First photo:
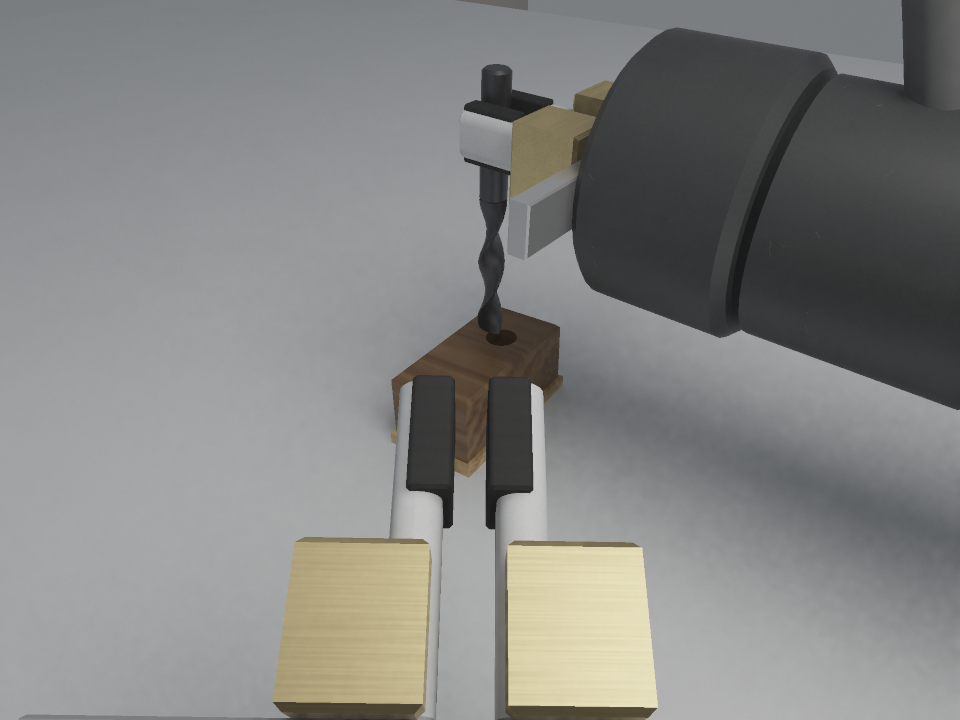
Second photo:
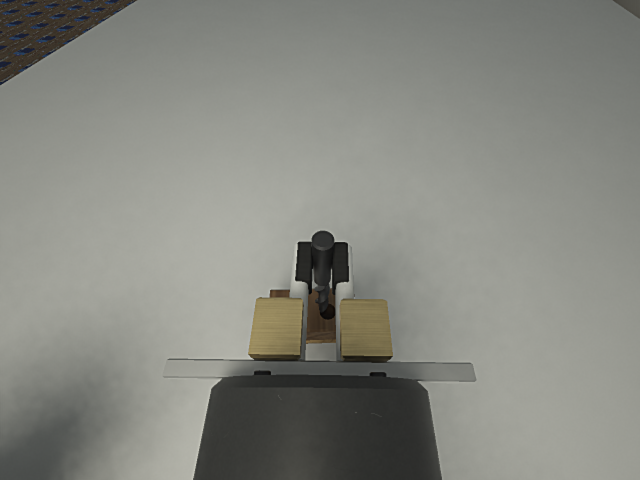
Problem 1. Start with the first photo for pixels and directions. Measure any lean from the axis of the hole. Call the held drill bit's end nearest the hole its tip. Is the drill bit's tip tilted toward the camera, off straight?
No.
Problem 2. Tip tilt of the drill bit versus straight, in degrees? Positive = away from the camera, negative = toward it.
+2°
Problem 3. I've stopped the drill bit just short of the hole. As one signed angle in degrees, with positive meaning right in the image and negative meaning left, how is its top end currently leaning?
2°
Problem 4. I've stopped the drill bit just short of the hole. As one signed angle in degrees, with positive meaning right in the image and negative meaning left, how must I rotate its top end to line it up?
-2°
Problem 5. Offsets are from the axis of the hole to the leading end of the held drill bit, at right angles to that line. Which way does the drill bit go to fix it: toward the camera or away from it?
Away from the camera, 2 mm.
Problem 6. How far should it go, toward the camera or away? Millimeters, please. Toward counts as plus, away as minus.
-2 mm
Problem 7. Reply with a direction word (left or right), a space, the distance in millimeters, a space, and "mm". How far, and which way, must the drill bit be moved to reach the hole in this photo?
right 4 mm
